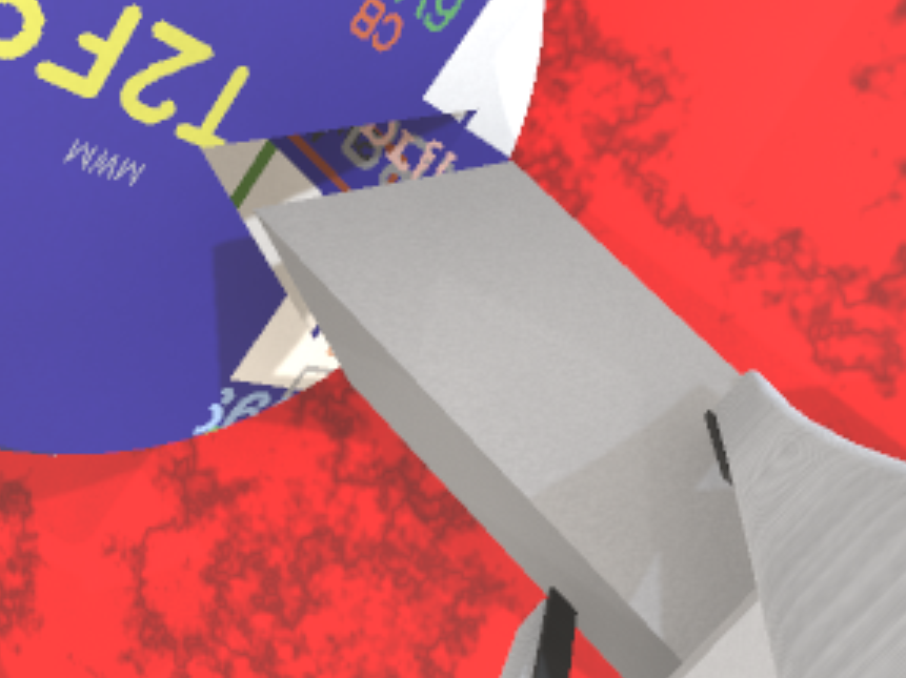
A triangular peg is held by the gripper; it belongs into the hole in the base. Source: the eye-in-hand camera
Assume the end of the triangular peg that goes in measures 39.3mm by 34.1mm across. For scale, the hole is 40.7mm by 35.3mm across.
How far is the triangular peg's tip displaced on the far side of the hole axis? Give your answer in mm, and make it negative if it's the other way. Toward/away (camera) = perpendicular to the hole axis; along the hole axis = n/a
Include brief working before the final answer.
Leading end at (373, 251), hole at (340, 207)
Gap along the axis ≈ 7.4 mm
Pushed straight in, it lands at (339, 216)
Its miss has a component of 5.9 px away from the camera
Scale that way ≈ 5.09 px/mm
Offset = 5.9 / 5.09 = 1.2 mm
Answer: +1.2
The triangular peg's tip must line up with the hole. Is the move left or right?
Right
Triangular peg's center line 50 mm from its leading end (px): (634, 518)
